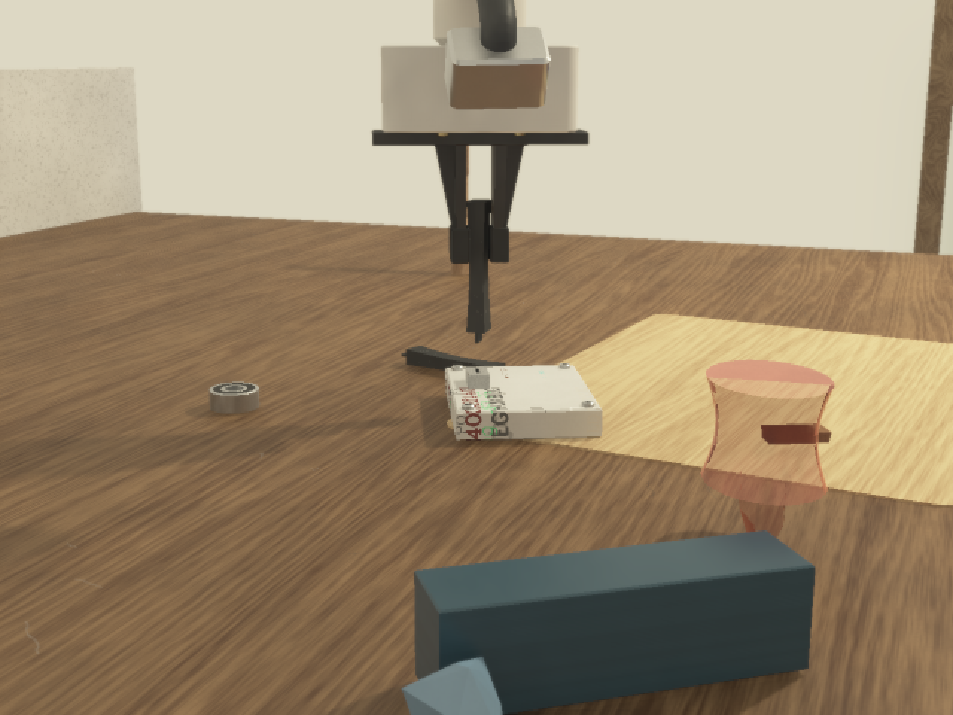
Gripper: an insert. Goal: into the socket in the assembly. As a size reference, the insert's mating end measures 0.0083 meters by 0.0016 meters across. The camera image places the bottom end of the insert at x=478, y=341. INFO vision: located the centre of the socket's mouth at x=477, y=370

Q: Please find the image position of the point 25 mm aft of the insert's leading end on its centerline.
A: x=478, y=289

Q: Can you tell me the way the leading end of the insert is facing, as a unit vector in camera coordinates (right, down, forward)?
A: [0.00, 0.97, 0.24]

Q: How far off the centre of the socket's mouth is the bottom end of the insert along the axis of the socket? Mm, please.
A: 13.6 mm

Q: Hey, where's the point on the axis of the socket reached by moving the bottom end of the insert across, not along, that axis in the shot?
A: x=477, y=342

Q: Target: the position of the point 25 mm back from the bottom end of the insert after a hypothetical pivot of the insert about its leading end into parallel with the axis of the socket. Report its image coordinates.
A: x=478, y=289

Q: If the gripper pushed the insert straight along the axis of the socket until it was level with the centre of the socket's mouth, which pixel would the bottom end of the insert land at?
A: x=478, y=369

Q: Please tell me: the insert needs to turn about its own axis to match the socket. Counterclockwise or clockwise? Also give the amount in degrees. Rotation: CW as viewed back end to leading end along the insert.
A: Unclear from this view: probably between 8° clockwise and 32° counterclockwise. A closer look or another angle would help.

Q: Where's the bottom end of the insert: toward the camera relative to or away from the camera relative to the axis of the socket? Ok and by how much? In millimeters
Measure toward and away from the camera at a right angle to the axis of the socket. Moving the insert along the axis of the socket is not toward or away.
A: Can't tell exactly from this view: somewhere between 6.0 mm toward and 6.0 mm away. A closer look or another angle would help.

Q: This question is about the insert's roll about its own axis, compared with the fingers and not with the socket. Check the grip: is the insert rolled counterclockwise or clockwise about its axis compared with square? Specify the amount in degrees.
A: Unclear from this view: somewhere between 51° clockwise and 11° clockwise. I'd look again from closer, or from another side.
